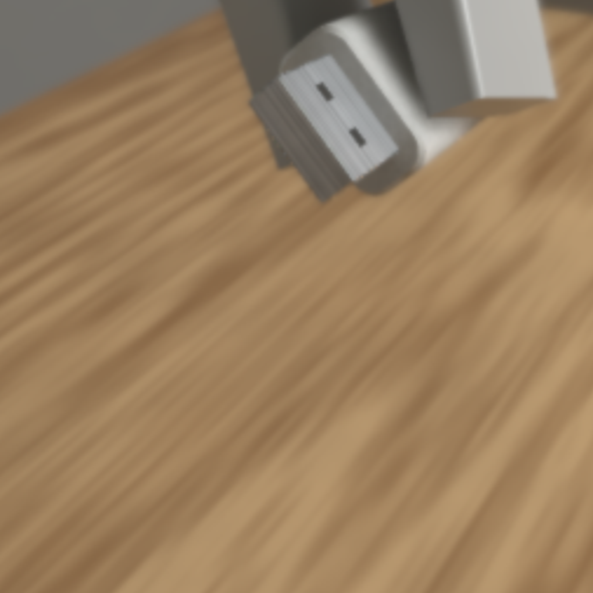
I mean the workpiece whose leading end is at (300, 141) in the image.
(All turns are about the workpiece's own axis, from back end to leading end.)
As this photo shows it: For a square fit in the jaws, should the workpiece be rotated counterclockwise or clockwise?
clockwise

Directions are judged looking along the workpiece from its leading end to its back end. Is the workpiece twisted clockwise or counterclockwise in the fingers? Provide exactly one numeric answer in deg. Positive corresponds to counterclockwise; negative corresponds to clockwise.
16
